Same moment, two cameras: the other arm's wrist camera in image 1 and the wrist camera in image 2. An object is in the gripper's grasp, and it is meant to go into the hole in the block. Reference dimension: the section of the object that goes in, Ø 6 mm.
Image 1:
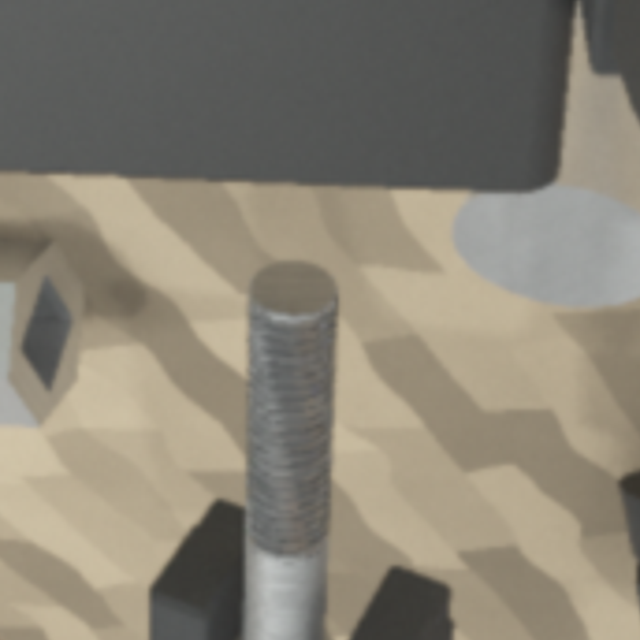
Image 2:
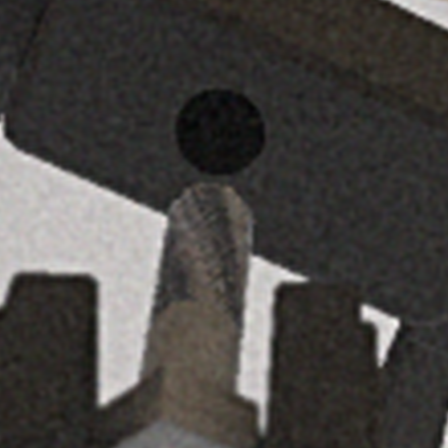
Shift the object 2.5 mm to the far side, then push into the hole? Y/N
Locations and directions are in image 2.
No. That move goes the wrong way. Shift the object 2.5 mm to the near side. Then guide it straight in.

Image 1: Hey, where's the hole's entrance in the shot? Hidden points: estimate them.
[313, 117]

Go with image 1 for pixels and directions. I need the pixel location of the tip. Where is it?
[293, 287]

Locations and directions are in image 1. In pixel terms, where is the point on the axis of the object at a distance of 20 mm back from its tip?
[287, 515]

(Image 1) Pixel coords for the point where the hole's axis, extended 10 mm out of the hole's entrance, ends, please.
[310, 244]

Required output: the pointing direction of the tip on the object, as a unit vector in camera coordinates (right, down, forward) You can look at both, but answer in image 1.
[0.03, -0.88, -0.47]

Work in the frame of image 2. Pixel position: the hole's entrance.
[219, 132]

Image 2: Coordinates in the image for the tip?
[210, 221]

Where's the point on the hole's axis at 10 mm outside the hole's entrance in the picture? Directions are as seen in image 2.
[213, 178]

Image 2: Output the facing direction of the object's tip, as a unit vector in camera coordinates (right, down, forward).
[0.02, -0.45, 0.89]

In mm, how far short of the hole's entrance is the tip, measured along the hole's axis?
11.6 mm

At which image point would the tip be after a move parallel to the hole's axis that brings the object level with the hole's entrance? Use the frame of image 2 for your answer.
[218, 165]

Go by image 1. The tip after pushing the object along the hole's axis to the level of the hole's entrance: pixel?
[296, 138]
